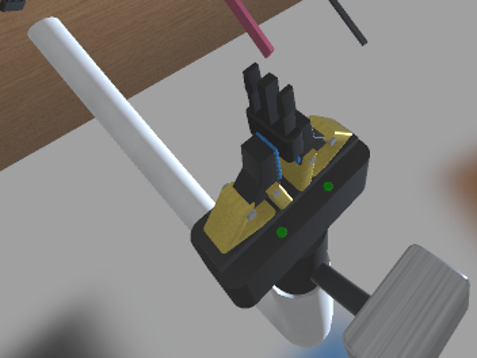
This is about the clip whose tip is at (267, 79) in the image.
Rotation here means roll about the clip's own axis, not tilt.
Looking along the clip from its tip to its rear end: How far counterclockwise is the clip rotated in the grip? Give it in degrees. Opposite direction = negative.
+3

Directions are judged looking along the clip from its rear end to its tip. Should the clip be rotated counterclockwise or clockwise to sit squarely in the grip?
counterclockwise
